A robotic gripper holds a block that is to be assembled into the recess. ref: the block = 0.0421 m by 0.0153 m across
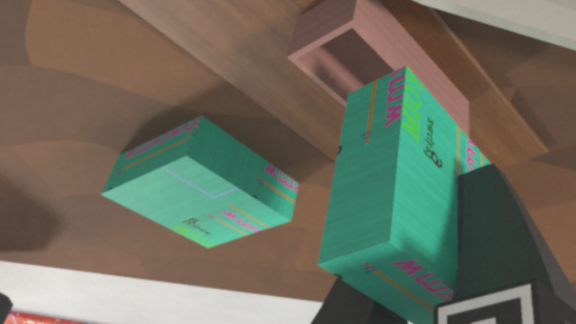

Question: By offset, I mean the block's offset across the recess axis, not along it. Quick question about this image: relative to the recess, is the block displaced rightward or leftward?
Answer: It's displaced rightward.

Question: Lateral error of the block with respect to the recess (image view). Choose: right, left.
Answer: Right

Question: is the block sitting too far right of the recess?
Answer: yes

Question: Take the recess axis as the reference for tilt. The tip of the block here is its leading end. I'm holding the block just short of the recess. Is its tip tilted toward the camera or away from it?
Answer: Away from the camera.

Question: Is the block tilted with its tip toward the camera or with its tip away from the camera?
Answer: It's tilted 3° with its tip away from the camera.

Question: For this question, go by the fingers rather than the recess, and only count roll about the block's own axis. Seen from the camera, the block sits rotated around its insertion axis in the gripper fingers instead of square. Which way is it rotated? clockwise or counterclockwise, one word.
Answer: clockwise

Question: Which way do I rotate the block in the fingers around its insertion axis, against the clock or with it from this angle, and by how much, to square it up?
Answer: Against the clock, 2°

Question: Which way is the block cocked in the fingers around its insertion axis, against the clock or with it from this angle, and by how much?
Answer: With the clock, 2°
